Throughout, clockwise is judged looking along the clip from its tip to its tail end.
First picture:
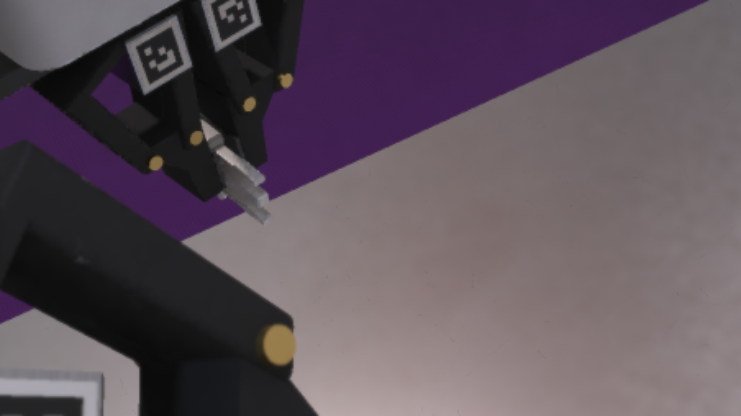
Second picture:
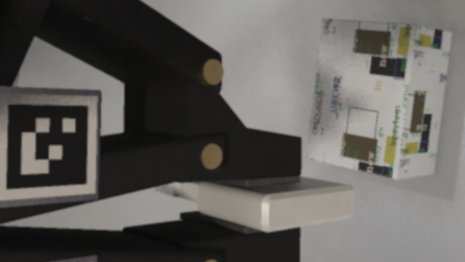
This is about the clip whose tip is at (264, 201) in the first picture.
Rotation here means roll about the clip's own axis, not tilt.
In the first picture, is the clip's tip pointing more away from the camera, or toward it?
Toward
